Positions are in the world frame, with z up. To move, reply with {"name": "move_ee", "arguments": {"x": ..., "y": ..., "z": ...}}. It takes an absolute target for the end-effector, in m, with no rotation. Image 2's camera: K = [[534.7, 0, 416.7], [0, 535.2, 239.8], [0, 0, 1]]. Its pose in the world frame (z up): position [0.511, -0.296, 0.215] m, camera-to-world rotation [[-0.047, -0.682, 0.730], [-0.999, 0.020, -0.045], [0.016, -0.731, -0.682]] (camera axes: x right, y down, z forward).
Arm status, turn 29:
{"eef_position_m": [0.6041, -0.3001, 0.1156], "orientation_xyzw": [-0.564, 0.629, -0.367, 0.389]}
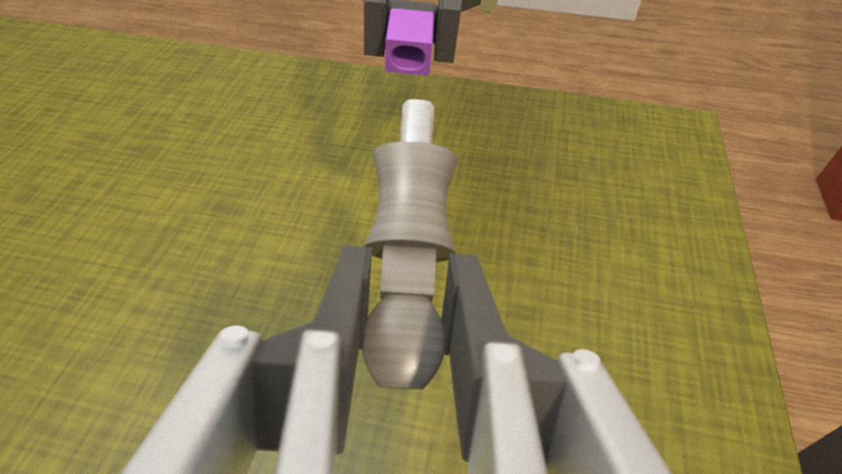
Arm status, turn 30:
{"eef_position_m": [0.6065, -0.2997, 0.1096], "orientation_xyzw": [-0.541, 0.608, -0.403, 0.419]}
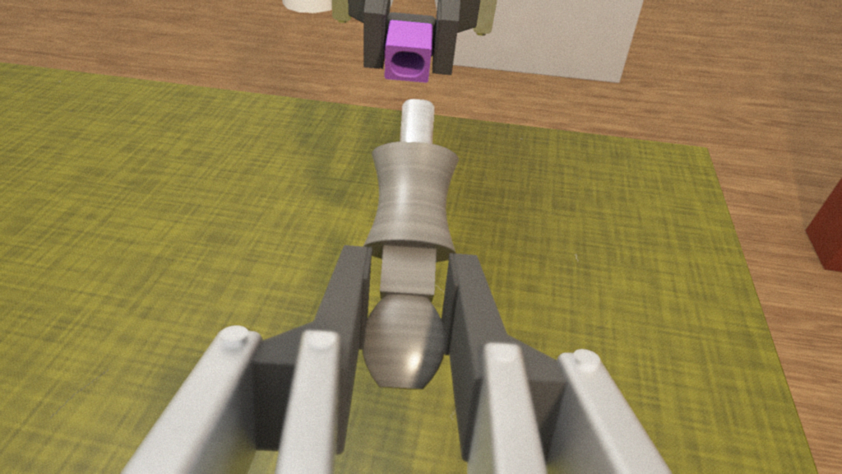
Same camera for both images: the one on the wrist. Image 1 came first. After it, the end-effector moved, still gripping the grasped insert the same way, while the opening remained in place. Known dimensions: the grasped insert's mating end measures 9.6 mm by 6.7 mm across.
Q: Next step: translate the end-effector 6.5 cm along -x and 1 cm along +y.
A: {"name": "move_ee", "arguments": {"x": 0.5415, "y": -0.2897, "z": 0.1096}}
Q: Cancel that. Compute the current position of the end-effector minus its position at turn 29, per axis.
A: [0.0024, 0.0004, -0.0060]
